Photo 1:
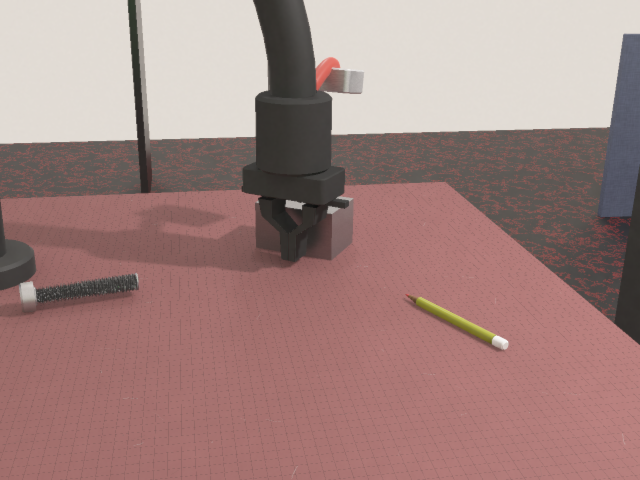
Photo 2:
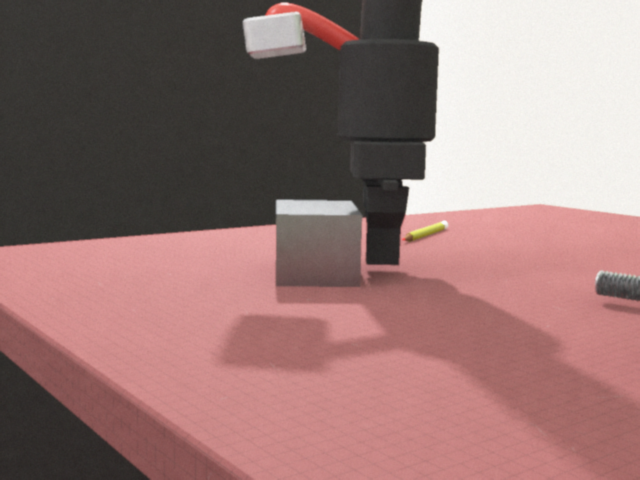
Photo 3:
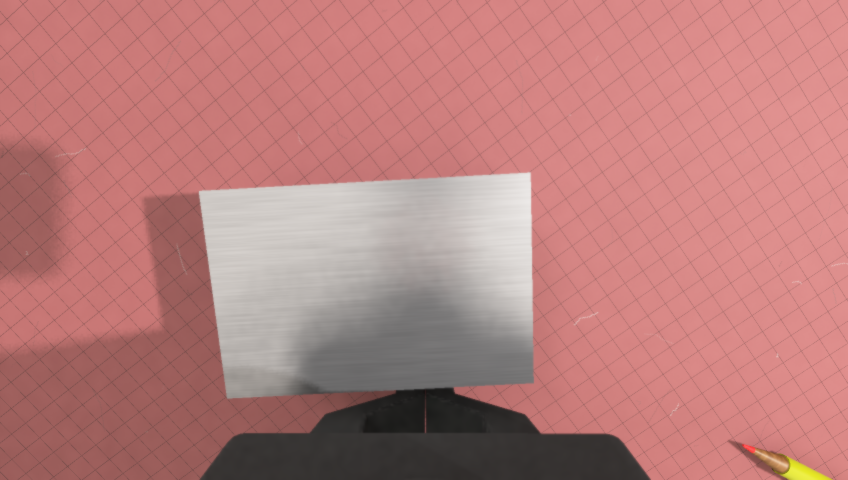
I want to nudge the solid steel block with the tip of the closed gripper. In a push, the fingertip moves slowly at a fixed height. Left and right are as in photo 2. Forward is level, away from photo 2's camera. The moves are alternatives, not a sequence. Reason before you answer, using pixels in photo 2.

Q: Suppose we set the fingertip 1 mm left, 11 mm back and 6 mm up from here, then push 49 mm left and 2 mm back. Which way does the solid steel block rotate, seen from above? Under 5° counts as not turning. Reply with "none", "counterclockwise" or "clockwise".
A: Center of mass: (315, 240)
Path: (381, 257) to (313, 256)
The line of the push goes through the center of mass.
That leaves almost no lever to turn it.
Answer: none

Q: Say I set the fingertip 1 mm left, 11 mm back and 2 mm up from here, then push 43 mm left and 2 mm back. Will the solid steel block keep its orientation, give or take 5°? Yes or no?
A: Center of mass: (315, 240)
Path: (382, 263) to (321, 263)
The line of the push goes through the center of mass.
That leaves almost no lever to turn it.
Answer: Yes

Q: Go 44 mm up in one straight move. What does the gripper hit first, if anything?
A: Path of the gripper's tip: (382, 263) to (384, 203)
Height above the table: 6 mm to 50 mm
Nothing is in the way.
Answer: Nothing

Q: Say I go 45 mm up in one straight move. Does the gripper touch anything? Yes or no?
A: Path of the gripper's tip: (382, 263) to (384, 201)
Height above the table: 6 mm to 51 mm
Nothing is in the way.
Answer: No

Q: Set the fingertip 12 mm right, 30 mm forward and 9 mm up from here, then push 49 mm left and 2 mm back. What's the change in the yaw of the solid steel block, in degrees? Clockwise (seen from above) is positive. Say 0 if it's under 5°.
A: Center of mass: (315, 240)
Path: (395, 244) to (330, 243)
Looking along the push, its line passes 41 mm right of the center of mass.
Pushing on the right turns it counterclockwise.
Answer: -25
